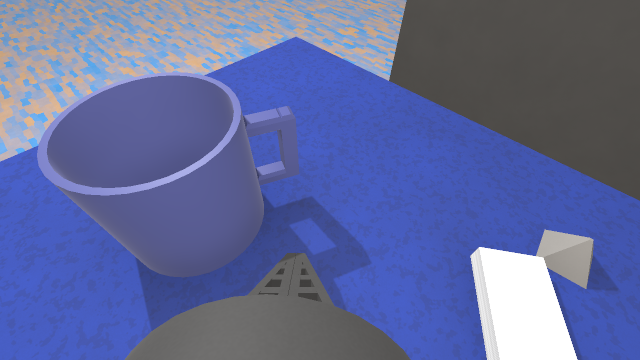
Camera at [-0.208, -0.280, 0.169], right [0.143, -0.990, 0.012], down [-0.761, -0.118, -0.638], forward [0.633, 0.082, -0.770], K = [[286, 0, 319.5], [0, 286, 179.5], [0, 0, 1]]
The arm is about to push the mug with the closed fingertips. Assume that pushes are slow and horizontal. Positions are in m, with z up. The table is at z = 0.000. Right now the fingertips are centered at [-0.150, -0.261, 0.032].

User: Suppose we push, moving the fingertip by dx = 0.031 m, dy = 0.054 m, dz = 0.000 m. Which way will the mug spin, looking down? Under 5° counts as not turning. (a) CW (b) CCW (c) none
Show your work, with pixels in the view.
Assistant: The push goes from [296, 262] to [215, 199].
In the view, it goes mostly left.
The center of mass is at [193, 182].
The push's line passes through the center of mass.
Pushing left, through the center of mass, slides it with almost no turn.
Answer: c

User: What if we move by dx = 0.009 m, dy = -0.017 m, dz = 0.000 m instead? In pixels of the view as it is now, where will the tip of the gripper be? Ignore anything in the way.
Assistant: [332, 250]

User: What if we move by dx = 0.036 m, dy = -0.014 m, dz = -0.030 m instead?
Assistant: [330, 232]
